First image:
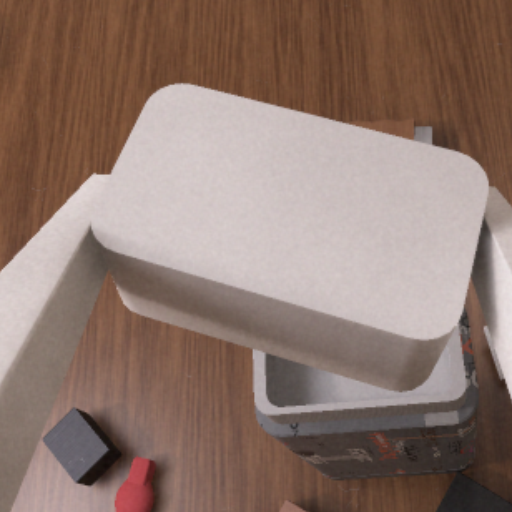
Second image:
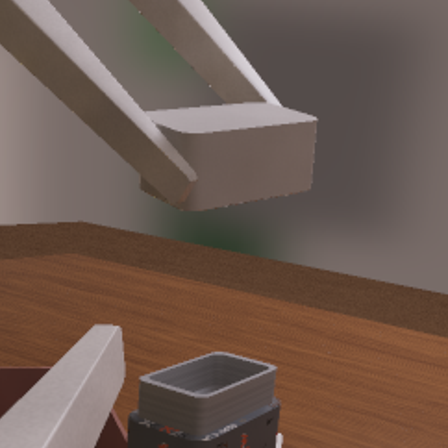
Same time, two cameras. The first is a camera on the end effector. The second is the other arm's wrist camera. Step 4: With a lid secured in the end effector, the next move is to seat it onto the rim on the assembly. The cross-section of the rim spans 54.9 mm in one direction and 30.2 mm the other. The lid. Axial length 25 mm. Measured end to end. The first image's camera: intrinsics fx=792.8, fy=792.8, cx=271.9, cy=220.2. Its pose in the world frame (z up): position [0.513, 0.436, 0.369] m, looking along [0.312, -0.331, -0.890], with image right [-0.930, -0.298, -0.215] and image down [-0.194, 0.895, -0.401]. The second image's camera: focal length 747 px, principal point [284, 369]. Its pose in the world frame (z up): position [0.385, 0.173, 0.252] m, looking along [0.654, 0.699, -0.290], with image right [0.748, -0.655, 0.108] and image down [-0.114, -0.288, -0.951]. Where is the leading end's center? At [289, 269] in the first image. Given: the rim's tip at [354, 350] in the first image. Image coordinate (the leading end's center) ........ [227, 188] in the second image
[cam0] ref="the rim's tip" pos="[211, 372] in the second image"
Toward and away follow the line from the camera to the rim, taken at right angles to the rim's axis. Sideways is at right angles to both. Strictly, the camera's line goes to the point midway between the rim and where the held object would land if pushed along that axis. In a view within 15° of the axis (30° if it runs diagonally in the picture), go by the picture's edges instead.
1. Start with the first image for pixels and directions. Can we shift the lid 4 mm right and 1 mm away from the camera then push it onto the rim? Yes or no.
No. Swing the lid's top 13.1° left, pivoting on its leading end. Turn it 19.2° counterclockwise, as seen from its top. Then make that move, and push it straight on.
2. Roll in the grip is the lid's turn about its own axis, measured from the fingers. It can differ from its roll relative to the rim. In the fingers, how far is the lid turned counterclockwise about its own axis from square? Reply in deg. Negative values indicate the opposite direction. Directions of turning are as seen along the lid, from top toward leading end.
-15.4
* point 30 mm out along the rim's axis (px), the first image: [338, 316]
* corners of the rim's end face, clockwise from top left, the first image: [251, 306], [453, 285], [468, 399], [254, 416]
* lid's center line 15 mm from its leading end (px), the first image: [291, 230]
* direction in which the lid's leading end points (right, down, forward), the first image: [0.00, 0.49, 0.87]
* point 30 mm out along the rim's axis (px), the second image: [218, 295]
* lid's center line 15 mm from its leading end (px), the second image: [229, 146]
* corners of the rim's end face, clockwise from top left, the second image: [134, 378], [219, 350], [280, 367], [203, 399]
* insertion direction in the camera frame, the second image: [-0.11, 0.95, 0.29]
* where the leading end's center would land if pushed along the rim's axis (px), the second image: [212, 369]
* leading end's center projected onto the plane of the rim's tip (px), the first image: [341, 360]
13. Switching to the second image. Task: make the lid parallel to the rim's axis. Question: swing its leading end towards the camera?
yes
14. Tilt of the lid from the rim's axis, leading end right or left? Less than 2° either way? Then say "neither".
right
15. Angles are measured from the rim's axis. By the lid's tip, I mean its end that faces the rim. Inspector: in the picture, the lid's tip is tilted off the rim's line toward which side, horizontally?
Right
